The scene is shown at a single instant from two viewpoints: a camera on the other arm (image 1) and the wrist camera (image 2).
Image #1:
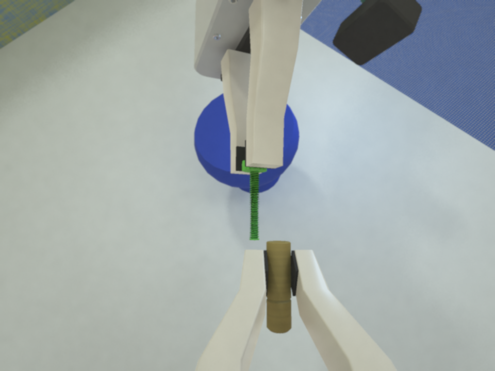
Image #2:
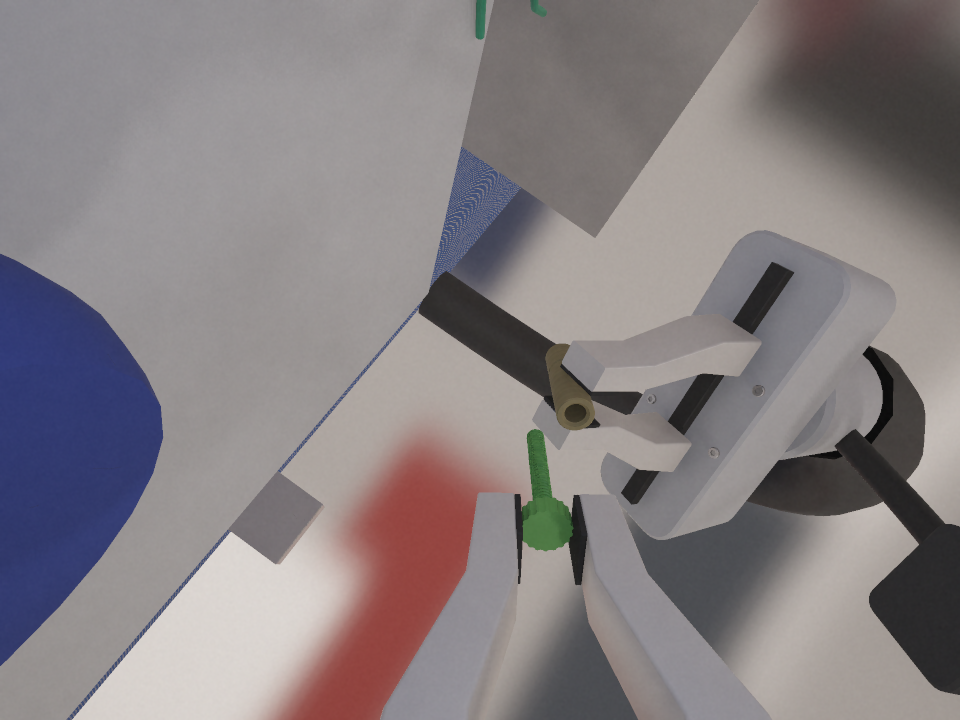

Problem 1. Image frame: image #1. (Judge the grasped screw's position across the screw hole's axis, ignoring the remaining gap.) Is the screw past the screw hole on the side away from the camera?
Yes
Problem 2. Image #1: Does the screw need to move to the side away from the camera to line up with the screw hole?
No
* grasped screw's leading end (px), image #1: (254, 239)
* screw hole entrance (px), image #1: (278, 241)
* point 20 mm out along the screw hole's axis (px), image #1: (278, 204)
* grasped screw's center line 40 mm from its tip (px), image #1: (254, 170)
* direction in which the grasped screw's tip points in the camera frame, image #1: [0.00, 0.99, -0.11]
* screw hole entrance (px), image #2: (575, 414)
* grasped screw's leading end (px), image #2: (535, 435)
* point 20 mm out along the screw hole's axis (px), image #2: (584, 450)
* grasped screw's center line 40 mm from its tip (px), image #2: (544, 518)
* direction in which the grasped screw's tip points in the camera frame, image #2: [0.01, -0.45, 0.89]
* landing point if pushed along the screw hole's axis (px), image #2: (535, 435)
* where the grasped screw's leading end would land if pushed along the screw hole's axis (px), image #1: (254, 240)
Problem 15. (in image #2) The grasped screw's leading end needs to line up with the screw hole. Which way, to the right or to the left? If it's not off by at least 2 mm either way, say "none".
right
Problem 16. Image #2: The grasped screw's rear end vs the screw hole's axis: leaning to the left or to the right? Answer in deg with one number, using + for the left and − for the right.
0
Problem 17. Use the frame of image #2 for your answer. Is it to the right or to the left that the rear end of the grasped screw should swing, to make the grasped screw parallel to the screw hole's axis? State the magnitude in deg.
0°
